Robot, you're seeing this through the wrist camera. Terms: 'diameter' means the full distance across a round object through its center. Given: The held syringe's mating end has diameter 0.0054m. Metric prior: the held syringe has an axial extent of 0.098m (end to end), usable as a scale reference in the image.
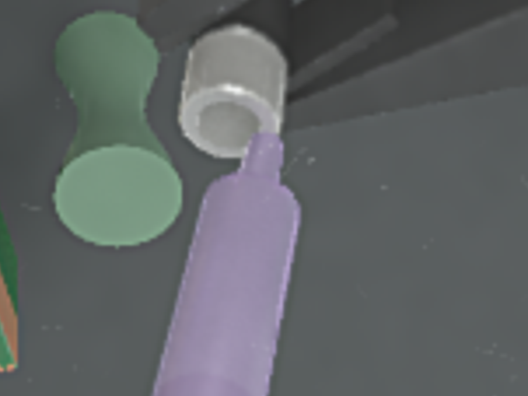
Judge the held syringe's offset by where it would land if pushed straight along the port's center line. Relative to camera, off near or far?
Far
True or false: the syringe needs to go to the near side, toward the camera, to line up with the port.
True
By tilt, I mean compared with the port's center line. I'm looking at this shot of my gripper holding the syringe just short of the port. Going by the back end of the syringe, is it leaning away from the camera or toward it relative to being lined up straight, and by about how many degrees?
Toward the camera, 7°
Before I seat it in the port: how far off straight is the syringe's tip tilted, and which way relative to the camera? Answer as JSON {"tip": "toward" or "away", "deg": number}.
{"tip": "away", "deg": 7}
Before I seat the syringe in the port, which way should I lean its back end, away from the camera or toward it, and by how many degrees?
Away from the camera, by 7 degrees.
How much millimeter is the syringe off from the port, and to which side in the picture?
5 mm to the right
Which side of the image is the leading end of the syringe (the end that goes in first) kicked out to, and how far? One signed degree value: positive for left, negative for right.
-4°
